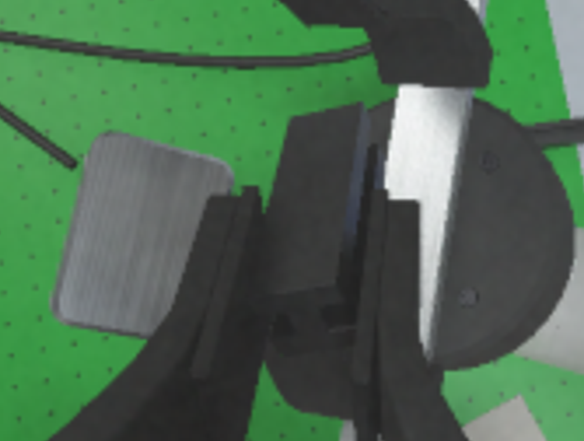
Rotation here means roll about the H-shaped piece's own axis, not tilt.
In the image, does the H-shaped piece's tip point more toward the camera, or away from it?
away
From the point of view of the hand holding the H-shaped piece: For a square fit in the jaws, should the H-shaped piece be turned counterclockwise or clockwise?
clockwise
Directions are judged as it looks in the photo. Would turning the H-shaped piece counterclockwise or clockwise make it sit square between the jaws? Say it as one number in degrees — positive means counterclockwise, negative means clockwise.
-16.7
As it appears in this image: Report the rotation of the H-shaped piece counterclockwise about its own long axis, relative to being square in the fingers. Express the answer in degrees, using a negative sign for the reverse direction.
16.7
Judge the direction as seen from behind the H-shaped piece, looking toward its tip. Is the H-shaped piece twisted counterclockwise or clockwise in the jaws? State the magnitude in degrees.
counterclockwise, 16.7 degrees
